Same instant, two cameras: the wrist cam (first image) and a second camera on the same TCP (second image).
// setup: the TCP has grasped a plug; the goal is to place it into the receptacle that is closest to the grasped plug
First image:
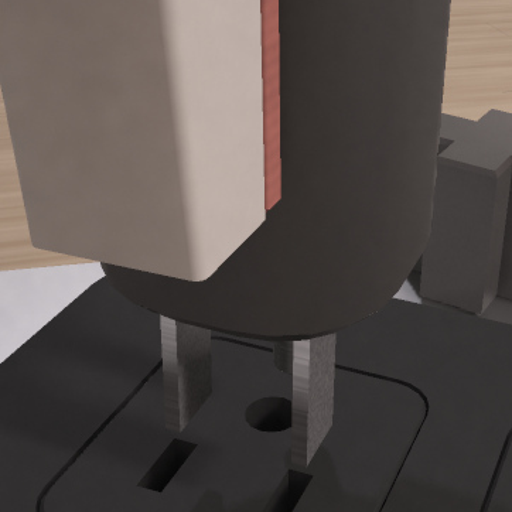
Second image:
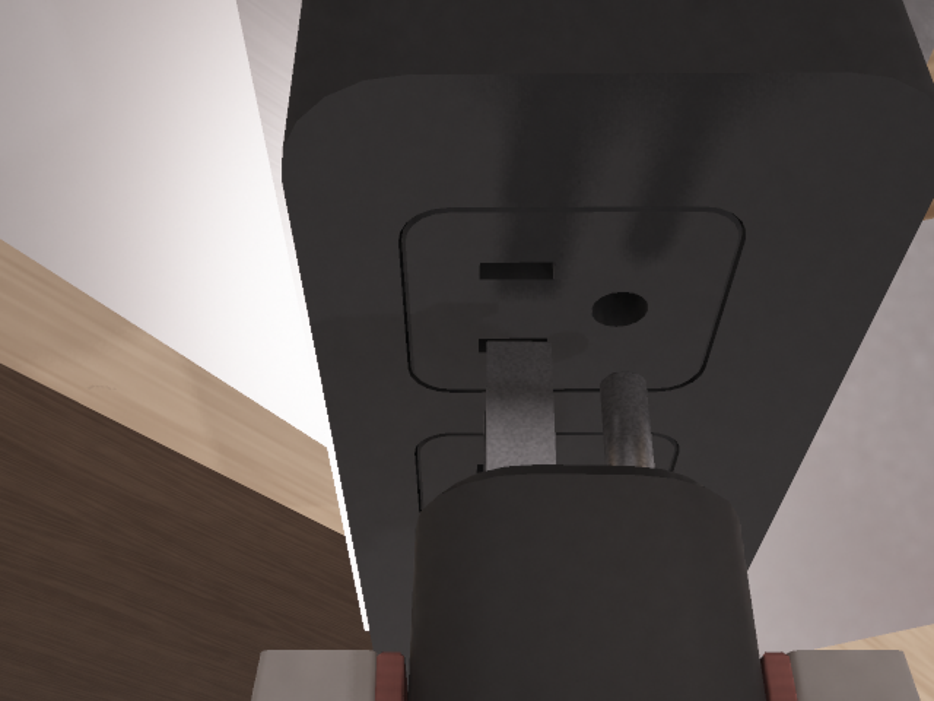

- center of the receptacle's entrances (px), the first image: [248, 448]
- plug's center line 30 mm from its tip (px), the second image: [579, 665]
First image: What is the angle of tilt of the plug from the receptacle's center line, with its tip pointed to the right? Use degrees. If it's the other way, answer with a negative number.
0.4
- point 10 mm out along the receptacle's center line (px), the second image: [569, 389]
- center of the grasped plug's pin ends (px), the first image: [272, 397]
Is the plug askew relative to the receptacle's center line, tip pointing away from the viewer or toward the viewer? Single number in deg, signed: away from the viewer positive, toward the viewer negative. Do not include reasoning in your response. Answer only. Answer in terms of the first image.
0.9
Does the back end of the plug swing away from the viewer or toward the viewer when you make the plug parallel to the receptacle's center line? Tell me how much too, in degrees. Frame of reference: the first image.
away, 0.9 deg
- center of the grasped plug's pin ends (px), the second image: [565, 380]
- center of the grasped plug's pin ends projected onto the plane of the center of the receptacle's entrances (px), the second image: [561, 324]
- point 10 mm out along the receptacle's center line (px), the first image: [249, 368]
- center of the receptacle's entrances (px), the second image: [563, 309]
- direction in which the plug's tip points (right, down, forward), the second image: [0.02, -0.82, 0.58]
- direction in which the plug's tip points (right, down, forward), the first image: [-0.08, 0.89, 0.45]
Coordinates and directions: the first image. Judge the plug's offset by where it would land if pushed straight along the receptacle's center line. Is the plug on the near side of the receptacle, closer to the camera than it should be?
Yes
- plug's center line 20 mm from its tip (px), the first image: [274, 222]
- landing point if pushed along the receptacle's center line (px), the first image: [271, 454]
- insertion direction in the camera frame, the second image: [0.00, -0.81, 0.58]
